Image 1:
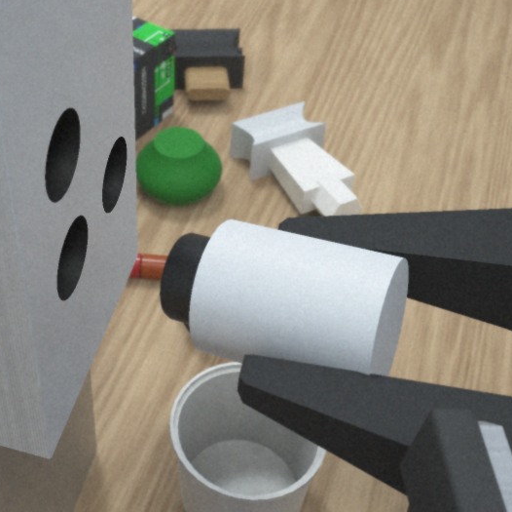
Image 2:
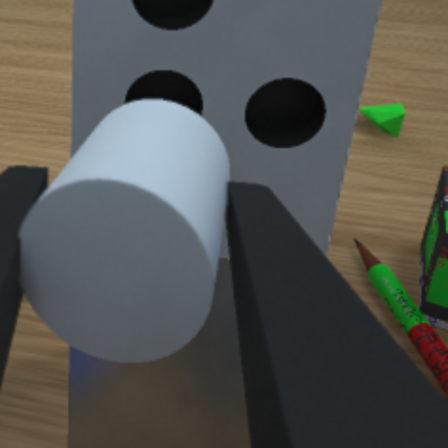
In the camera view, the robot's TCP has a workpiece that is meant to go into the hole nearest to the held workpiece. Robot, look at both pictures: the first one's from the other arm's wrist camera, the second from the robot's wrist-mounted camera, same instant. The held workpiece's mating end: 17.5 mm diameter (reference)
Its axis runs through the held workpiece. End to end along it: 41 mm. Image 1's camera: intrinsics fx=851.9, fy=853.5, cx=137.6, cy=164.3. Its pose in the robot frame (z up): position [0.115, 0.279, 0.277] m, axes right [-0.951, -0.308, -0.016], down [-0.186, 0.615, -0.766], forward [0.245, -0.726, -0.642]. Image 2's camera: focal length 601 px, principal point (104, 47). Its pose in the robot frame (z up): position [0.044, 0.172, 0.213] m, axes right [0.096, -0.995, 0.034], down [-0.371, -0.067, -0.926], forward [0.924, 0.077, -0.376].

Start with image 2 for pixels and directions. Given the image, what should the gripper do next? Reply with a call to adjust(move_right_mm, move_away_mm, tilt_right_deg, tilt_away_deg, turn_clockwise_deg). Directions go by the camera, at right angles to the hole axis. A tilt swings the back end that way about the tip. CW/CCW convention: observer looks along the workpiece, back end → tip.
adjust(0.0, 2.0, 10, 9, 0)
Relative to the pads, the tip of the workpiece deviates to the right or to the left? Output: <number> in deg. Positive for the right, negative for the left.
10
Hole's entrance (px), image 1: (73, 257)
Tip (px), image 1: (179, 275)
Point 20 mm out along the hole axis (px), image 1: (166, 278)
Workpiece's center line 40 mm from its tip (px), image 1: (382, 328)
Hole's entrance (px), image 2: (163, 105)
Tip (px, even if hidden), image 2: (164, 150)
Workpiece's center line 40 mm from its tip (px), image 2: (112, 268)
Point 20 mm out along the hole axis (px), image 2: (164, 152)
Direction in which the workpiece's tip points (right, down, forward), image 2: [0.26, -0.22, 0.94]
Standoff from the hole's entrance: 23 mm
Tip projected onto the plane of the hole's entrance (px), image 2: (163, 97)
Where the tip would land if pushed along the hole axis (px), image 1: (72, 251)
